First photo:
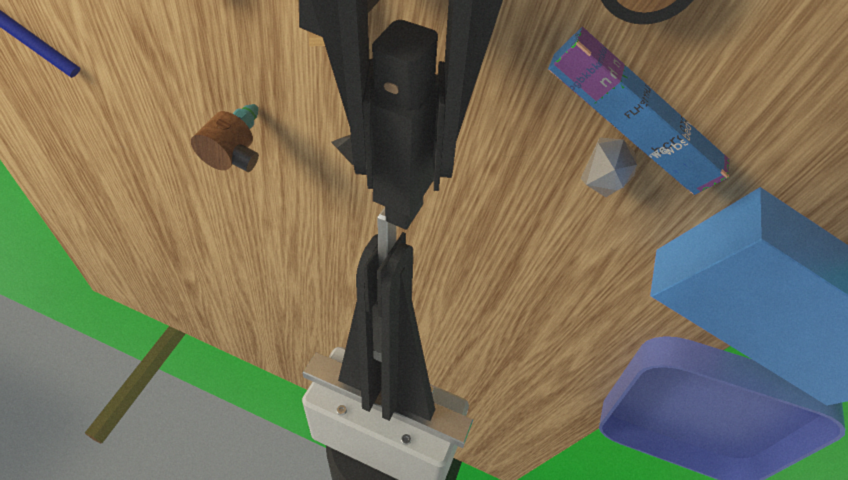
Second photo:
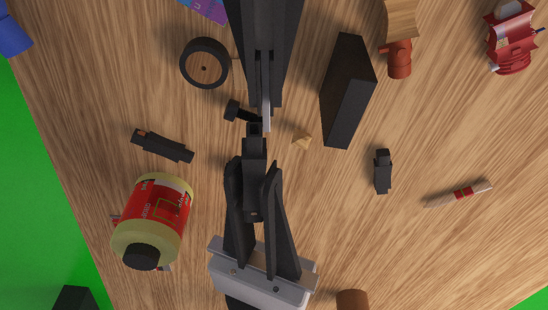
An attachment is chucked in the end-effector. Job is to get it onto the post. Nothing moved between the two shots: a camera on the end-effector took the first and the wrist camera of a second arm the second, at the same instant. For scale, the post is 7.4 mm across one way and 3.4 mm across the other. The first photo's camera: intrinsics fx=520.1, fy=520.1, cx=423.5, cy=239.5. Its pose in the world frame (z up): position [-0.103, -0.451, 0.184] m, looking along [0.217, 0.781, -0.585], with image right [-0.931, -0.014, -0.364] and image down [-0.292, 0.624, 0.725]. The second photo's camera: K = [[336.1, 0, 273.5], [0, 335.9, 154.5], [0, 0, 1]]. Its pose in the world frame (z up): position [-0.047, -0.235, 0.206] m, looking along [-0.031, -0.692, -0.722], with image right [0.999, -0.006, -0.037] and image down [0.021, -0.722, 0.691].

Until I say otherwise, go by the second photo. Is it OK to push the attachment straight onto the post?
Not yet. Tilt the attachment's back end 3 deg to the right and 8 deg away from the viewer, pivoting on its leading end. Turn it 3 deg anticlockwise, as seen from its back end. Shift the attachment 5.7 mm to the right and 0.5 mm toward the viewer. Then slide it straight on.
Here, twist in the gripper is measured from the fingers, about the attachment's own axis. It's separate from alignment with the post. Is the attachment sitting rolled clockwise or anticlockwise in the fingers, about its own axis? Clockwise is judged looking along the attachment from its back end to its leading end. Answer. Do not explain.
clockwise
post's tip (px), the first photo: (387, 209)
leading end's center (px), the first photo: (404, 212)
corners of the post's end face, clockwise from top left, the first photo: (388, 202), (395, 204), (386, 217), (379, 215)
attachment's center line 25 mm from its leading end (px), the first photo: (404, 155)
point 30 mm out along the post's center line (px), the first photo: (387, 129)
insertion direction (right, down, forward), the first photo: [-0.05, 0.68, 0.73]
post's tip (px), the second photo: (266, 127)
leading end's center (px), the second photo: (254, 128)
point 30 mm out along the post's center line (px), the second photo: (267, 169)
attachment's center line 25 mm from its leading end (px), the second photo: (254, 169)
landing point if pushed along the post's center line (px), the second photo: (254, 127)
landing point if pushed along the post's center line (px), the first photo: (404, 215)
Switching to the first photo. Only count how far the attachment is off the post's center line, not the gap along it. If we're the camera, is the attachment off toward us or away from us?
toward us
